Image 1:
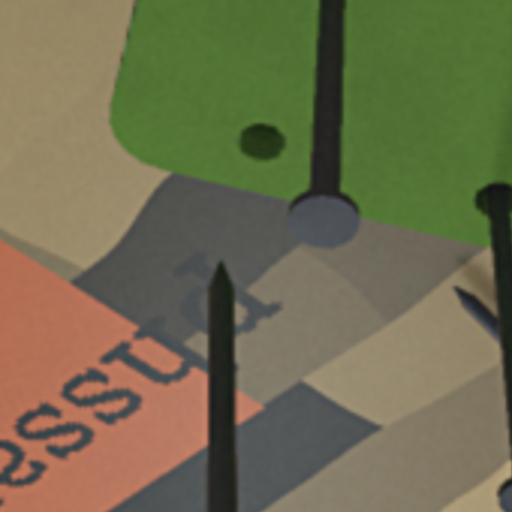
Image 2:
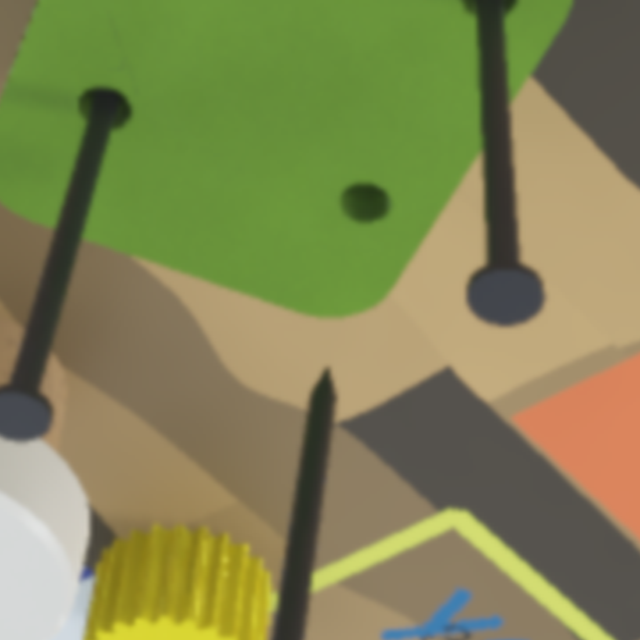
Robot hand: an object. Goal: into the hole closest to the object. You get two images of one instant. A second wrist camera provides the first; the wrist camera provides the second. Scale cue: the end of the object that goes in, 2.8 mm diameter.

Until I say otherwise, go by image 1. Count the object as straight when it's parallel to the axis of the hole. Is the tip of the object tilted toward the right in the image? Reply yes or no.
no

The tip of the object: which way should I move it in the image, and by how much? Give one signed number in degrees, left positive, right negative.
-5.0°

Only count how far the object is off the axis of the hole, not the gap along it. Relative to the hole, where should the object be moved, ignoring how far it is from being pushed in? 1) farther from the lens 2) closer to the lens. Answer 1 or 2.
1

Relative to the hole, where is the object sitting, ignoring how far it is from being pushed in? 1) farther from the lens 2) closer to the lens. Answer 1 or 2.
2

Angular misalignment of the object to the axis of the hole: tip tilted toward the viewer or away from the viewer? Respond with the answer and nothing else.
Away

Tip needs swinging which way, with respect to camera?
Toward the camera.

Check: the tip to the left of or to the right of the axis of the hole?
Left

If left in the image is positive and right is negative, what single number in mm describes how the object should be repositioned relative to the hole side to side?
-3 mm
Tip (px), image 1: (221, 261)
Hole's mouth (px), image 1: (261, 142)
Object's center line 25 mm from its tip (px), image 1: (222, 451)
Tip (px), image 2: (327, 368)
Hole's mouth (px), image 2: (364, 203)
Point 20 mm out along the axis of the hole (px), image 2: (357, 337)
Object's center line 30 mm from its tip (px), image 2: (291, 613)
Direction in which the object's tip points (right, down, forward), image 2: [0.08, -0.49, 0.87]
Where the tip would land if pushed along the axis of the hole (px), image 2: (338, 220)
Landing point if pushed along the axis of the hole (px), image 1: (237, 126)

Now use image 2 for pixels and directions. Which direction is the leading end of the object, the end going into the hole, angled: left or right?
right

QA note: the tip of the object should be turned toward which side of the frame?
Left

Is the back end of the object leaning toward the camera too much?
Yes

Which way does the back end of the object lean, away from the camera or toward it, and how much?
Toward the camera, 5.6 degrees.
